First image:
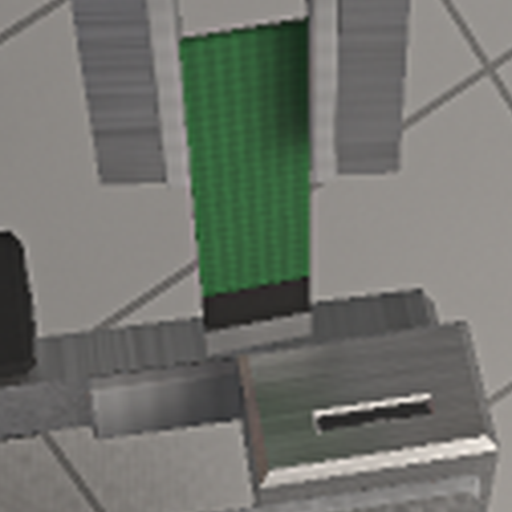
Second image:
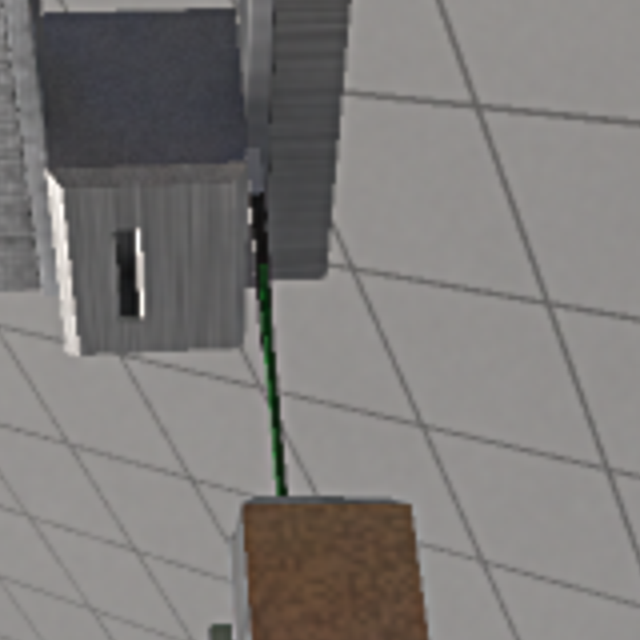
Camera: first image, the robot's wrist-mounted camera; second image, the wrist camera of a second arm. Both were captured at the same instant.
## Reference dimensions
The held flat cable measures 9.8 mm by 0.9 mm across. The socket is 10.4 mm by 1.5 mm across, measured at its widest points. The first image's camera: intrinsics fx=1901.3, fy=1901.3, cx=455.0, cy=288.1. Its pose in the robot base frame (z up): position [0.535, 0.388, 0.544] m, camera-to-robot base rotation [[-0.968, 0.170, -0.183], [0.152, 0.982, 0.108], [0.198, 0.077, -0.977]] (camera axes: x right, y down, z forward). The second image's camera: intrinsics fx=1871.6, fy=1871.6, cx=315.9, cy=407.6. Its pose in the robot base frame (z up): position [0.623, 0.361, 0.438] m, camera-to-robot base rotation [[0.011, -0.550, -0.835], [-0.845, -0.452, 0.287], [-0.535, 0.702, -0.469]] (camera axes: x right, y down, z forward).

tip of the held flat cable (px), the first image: x=258, y=340
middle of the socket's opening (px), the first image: x=373, y=413
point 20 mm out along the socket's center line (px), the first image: x=381, y=297
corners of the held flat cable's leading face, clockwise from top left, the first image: x=205, y=346, x=309, y=326, x=311, y=334, x=207, y=355
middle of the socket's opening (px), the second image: x=128, y=277
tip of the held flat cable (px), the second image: x=255, y=194
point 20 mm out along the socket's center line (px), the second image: x=136, y=511
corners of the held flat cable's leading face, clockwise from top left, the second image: x=246, y=148, x=259, y=147, x=264, y=237, x=251, y=238
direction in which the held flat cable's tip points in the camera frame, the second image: [-0.08, -0.83, 0.55]
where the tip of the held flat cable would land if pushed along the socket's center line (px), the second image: x=255, y=192
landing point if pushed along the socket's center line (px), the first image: x=258, y=341
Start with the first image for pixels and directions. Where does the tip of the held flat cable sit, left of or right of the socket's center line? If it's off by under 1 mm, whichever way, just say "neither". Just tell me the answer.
left
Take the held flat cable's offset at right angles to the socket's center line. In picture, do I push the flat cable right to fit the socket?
Yes
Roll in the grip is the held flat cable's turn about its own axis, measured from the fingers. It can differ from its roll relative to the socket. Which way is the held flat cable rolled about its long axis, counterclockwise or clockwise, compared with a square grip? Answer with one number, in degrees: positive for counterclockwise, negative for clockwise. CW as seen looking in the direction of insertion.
10
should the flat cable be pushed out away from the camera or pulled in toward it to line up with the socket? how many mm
pulled in toward the camera, 8 mm
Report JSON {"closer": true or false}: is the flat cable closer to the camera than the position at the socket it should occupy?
{"closer": false}
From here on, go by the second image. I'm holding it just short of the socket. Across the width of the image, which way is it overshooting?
To the right.
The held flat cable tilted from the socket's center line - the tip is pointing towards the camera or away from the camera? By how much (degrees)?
0 degrees
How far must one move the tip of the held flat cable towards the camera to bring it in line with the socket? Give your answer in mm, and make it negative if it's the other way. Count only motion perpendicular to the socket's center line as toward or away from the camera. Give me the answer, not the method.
-9
